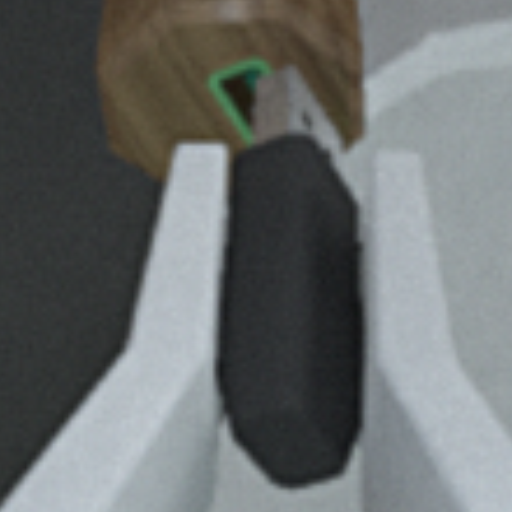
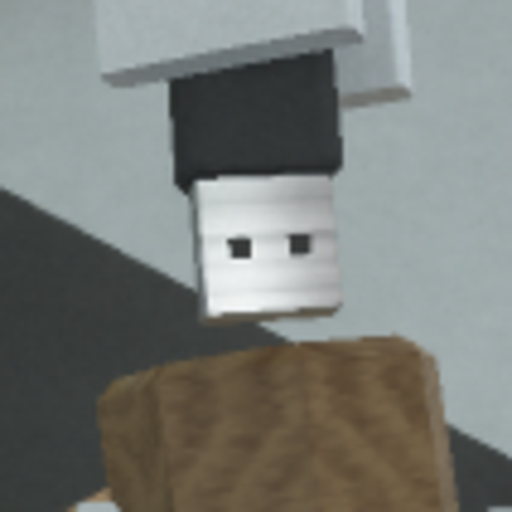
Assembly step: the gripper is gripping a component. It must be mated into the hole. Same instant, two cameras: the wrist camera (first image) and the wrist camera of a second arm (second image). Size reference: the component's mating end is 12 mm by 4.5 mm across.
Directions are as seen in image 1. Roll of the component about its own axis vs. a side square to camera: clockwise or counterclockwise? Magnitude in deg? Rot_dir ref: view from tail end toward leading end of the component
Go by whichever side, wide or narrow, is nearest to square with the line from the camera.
counterclockwise, 28°

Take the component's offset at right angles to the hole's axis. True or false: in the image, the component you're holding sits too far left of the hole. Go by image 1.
False

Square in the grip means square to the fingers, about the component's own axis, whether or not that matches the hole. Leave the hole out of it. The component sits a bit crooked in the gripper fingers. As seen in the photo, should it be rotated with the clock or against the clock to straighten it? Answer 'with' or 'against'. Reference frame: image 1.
with

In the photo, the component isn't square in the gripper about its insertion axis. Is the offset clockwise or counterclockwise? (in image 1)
Counterclockwise

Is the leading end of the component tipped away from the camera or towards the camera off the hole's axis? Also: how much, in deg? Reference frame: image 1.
away, 2°

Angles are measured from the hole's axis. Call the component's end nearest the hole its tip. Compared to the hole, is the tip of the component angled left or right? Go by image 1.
Right.

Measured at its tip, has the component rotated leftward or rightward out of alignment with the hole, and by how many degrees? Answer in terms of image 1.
Rightward, 3°

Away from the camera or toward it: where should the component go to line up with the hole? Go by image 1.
Away from it

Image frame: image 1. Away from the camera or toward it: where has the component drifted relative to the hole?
Toward it

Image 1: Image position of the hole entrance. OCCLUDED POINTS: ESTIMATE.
[261, 111]

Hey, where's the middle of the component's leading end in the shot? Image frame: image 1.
[300, 110]

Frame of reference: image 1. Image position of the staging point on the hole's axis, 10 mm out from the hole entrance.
[263, 173]

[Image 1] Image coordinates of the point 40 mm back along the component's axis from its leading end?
[290, 399]

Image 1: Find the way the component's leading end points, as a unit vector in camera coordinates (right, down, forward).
[-0.03, -0.61, 0.79]

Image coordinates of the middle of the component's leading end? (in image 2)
[271, 317]

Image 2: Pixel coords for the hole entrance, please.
[260, 358]

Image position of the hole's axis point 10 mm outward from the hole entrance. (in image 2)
[245, 247]

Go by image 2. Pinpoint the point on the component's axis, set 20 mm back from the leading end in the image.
[252, 93]

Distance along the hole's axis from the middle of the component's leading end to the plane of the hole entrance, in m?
0.0030 m

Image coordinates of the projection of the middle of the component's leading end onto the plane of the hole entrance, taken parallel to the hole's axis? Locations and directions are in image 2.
[276, 351]

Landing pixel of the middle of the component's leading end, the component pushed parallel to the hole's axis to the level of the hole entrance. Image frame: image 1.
[299, 92]

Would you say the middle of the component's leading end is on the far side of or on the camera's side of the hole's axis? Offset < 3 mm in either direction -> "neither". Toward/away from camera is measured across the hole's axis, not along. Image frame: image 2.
camera's side

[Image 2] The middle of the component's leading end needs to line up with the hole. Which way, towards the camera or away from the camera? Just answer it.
away

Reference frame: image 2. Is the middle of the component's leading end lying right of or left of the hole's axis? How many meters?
right, 0.0015 m

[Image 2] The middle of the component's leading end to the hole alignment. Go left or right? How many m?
left, 0.0015 m
